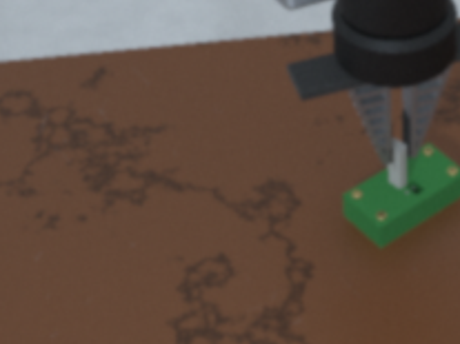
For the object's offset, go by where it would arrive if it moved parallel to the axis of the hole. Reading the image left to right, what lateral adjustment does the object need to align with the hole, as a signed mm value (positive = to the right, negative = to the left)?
+9.2 mm
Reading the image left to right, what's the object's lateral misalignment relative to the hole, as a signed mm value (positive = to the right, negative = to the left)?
-9.2 mm
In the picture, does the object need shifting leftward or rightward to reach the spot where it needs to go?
It needs shifting rightward.
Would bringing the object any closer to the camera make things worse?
No
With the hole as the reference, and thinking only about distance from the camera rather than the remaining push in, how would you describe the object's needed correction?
Closer to the camera
